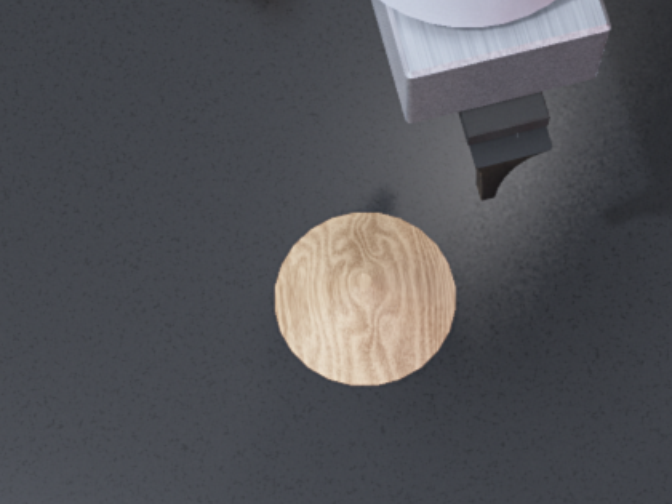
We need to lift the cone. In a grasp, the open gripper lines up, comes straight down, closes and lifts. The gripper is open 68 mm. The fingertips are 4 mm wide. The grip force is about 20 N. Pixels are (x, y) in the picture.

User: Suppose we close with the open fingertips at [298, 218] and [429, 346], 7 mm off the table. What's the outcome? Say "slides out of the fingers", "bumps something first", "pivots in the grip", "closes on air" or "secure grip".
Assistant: slides out of the fingers
